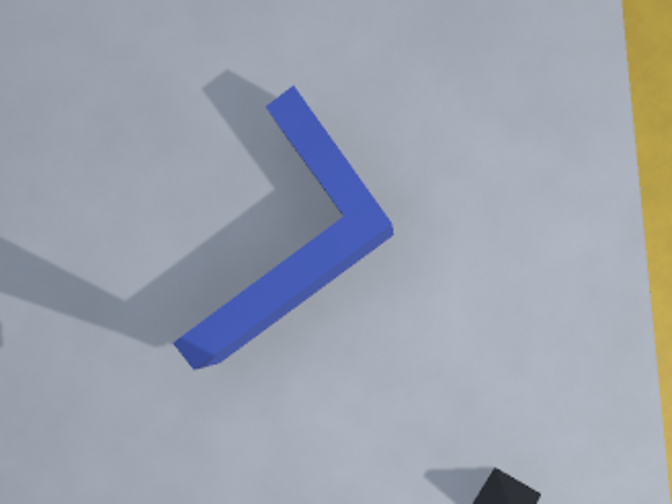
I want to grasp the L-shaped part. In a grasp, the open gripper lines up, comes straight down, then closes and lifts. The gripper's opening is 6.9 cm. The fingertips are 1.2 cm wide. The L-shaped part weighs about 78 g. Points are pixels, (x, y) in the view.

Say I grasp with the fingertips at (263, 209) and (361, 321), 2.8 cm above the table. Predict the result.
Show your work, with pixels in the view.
Way in: clear.
The fingers overlap it by 0.3 cm from their tips.
Width at the pads: 1.6 cm
Once gripped, the pads press on it head-on.
Weight: about 78 g
Center of mass: (301, 244), 1.3 cm horizontally from the middle of where it's gripped
The pads can hold that.
Answer: It's held firmly, and lifts cleanly.
